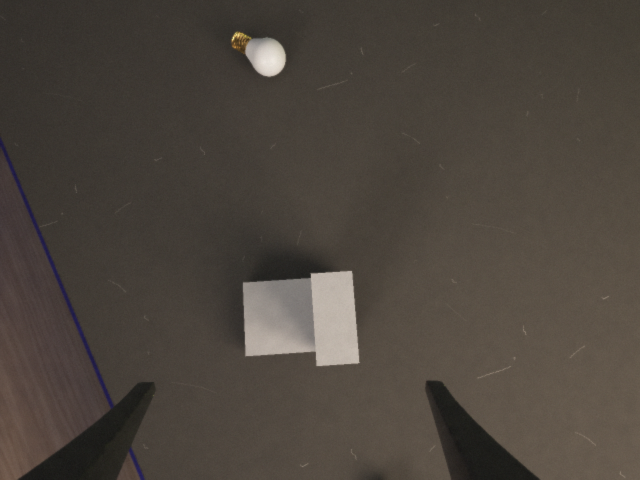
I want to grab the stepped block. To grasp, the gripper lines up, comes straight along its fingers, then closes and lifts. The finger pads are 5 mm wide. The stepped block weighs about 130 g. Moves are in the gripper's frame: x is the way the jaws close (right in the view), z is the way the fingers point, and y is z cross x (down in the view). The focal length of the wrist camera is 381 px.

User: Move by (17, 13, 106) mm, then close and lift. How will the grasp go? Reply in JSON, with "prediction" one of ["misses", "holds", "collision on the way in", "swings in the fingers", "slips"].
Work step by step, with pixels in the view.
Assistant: Open fingertips: (256, 275) and (405, 275)
Their height above the table: 65 mm
Way in: clear.
The fingers overlap it by 12 mm from their tips.
Width at the pads: 24 mm
Once gripped, the pads press on it head-on.
Weight: about 130 g
Center of mass: (314, 314)
The pads can hold that.
Answer: {"prediction": "holds"}

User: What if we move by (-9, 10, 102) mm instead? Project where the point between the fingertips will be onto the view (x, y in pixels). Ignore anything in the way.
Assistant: (287, 273)
